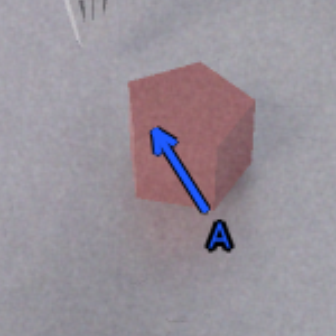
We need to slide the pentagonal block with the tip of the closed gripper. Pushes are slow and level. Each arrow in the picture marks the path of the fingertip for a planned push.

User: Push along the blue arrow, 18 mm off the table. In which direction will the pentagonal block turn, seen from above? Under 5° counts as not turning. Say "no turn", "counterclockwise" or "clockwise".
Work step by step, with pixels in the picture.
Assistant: The push goes from (204, 209) to (156, 132).
In the picture, it goes mostly up.
The center of mass is at (186, 136). Projected to the push's height, it's at (186, 116).
The push's line passes left of the center of mass.
Pushing up, left of the center of mass, turns it clockwise.
Answer: clockwise
